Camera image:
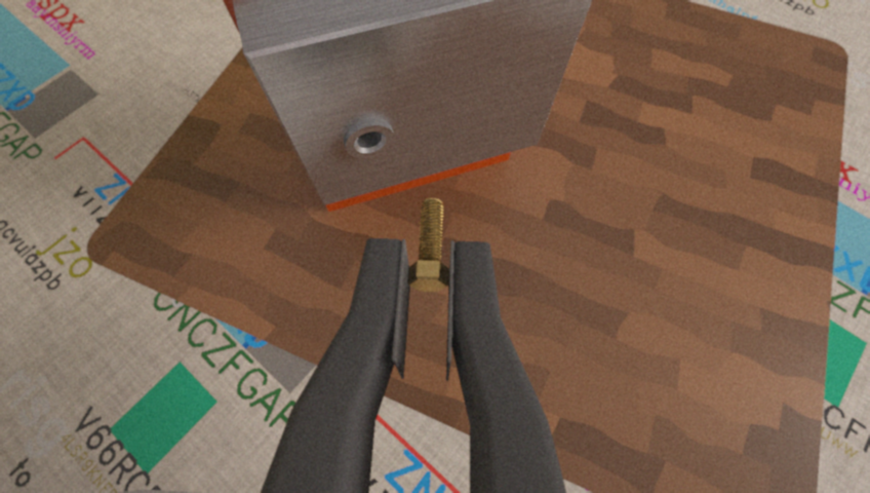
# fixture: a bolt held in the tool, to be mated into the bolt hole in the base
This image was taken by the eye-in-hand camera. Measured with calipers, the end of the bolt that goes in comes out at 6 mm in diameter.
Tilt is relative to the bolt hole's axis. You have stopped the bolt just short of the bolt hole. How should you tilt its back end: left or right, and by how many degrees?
Right, 20°

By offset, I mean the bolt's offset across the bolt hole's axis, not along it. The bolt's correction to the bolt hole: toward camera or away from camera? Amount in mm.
Toward camera, 3 mm.

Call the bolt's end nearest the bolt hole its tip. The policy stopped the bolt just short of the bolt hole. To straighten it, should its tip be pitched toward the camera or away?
Its tip should be pitched toward the camera.

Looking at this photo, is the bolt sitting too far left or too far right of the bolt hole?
It's sitting too far right.

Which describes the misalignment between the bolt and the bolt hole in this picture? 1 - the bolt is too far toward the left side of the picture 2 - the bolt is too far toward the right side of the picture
2

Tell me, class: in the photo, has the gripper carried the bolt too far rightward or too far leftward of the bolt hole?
It has carried it too far rightward.
